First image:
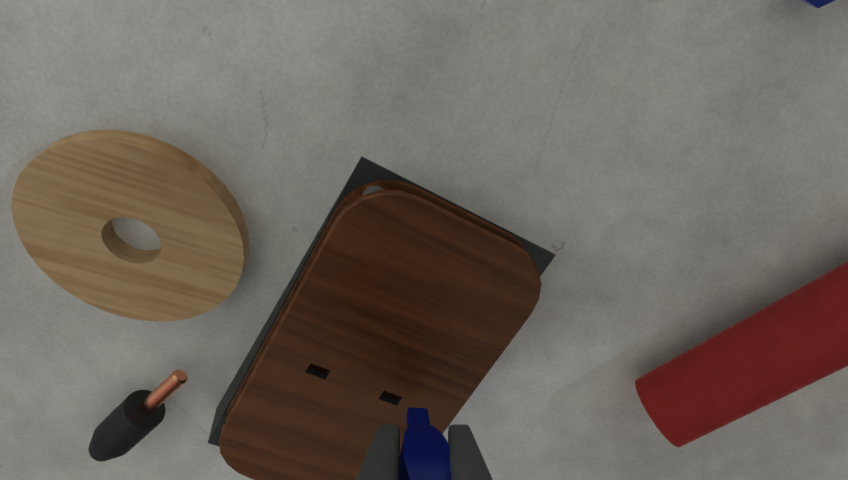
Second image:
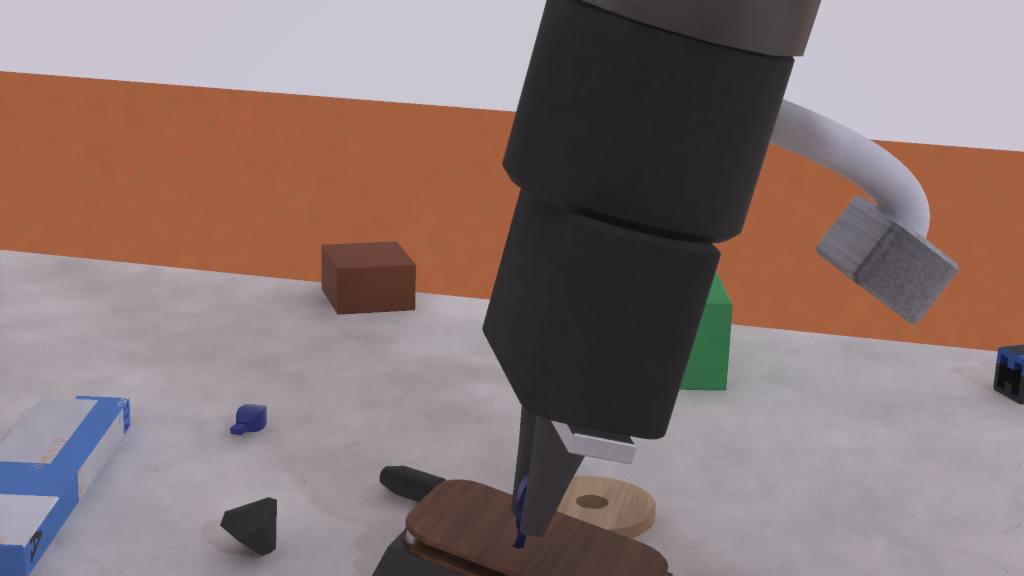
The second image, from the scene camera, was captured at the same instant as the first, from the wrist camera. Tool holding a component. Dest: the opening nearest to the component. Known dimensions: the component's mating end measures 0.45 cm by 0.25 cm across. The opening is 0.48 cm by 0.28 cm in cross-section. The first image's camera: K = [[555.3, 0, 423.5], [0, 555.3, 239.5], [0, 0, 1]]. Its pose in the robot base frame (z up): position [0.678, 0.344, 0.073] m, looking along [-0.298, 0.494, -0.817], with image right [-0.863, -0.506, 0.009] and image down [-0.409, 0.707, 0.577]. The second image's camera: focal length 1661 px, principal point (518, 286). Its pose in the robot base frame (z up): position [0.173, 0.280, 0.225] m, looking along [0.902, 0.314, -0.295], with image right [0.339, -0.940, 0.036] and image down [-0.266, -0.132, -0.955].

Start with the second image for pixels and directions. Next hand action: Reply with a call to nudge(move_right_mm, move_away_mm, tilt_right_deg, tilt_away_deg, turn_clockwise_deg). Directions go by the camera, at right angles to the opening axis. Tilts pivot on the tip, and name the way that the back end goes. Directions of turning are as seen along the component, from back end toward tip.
nudge(-0.3, 5.9, 0, 0, 20)

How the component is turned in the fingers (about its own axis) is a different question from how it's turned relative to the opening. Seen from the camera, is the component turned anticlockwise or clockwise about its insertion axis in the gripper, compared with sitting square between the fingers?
Clockwise

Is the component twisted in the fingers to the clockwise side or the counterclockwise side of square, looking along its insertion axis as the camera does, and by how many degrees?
the clockwise side, 9.8 degrees
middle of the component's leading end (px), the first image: (416, 411)
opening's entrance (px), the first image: (390, 398)
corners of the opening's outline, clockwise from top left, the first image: (384, 390), (402, 397), (396, 405), (378, 399)
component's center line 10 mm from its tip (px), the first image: (421, 445)
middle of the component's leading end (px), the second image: (519, 544)
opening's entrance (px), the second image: (518, 544)
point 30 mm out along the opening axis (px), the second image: (538, 462)
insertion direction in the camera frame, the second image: [-0.21, 0.91, 0.35]
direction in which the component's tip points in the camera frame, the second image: [-0.21, 0.91, 0.35]
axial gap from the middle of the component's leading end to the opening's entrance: 3.6 mm
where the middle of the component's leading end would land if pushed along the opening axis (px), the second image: (517, 553)
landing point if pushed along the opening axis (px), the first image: (415, 400)

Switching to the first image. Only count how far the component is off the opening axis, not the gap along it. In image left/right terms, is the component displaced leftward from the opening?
No

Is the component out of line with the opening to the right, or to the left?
right
